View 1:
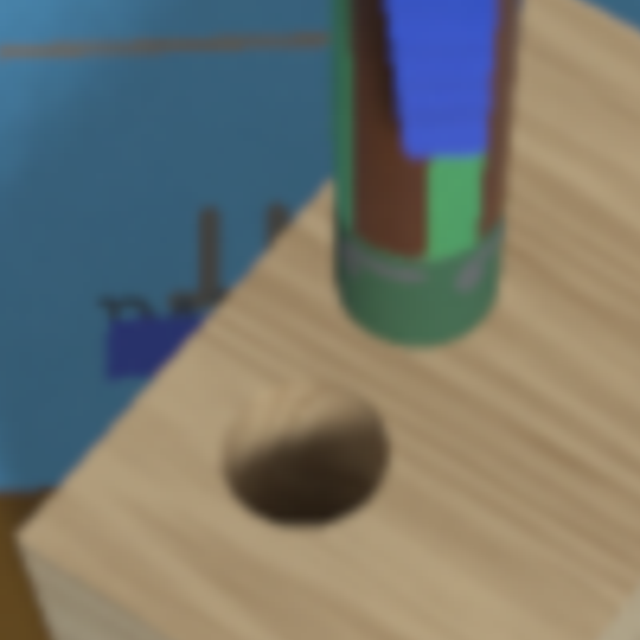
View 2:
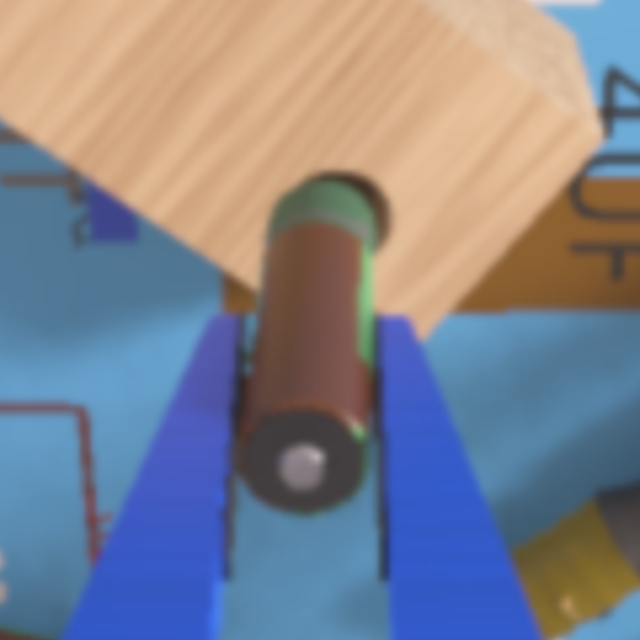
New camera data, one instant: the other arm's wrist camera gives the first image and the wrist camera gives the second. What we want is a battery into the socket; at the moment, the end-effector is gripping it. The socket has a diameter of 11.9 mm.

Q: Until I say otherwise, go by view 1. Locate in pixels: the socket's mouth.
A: (305, 453)
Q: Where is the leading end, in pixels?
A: (417, 281)
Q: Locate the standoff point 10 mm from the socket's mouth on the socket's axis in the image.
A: (295, 379)
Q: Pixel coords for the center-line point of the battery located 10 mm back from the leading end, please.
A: (420, 186)
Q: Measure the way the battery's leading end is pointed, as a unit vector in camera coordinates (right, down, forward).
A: [-0.05, 0.46, 0.88]
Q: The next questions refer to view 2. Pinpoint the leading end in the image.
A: (320, 228)
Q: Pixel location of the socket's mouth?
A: (337, 219)
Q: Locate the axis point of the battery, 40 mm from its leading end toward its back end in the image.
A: (305, 436)
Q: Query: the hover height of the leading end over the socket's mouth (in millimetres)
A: 18.7 mm
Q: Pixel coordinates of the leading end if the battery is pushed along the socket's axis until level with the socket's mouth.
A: (321, 148)
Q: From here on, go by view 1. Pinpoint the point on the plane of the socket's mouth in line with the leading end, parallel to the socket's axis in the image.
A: (424, 427)
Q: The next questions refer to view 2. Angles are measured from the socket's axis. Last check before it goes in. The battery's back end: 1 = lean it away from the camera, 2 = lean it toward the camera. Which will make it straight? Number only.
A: 1
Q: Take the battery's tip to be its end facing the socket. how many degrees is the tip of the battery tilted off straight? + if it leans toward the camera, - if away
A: -3°
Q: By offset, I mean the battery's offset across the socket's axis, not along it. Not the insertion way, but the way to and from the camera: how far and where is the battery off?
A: 8.3 mm too close to the camera
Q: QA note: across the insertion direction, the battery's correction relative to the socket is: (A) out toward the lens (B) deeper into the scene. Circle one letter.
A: B
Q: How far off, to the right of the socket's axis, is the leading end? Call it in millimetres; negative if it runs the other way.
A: -1.7
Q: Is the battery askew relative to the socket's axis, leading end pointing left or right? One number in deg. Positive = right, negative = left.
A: 1
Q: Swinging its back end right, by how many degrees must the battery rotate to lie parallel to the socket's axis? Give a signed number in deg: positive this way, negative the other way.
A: 1
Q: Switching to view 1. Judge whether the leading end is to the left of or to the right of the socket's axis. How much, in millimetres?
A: right, 8.4 mm
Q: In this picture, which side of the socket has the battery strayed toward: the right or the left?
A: It has strayed toward the right.
